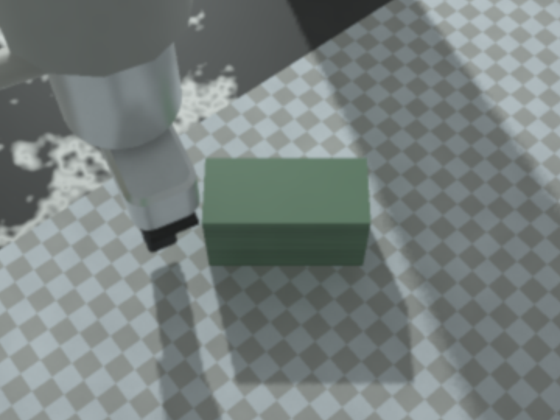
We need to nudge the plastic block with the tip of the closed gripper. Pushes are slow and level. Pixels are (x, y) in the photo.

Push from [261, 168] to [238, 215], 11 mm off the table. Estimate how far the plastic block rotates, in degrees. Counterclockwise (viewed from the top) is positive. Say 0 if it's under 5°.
28
